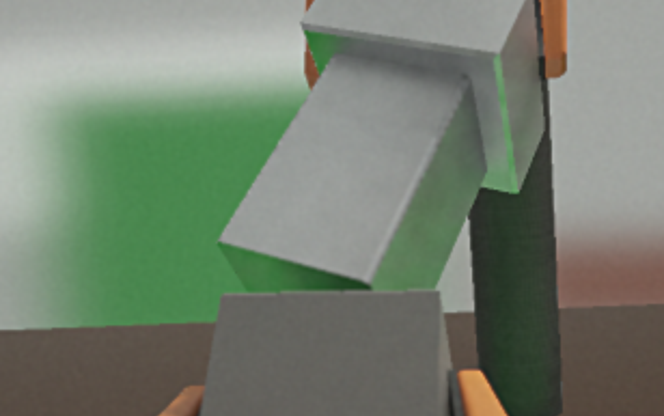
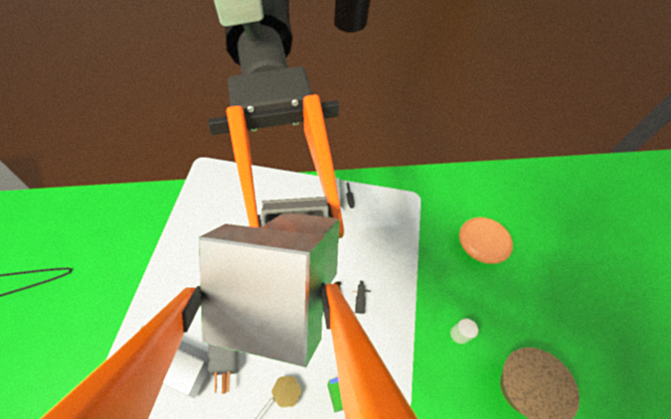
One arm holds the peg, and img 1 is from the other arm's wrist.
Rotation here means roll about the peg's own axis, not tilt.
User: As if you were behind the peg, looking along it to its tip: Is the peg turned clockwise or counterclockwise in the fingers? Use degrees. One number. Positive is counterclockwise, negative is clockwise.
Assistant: -3
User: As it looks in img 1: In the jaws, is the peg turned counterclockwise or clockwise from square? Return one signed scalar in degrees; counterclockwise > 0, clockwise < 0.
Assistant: +3
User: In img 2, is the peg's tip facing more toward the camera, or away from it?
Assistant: Away
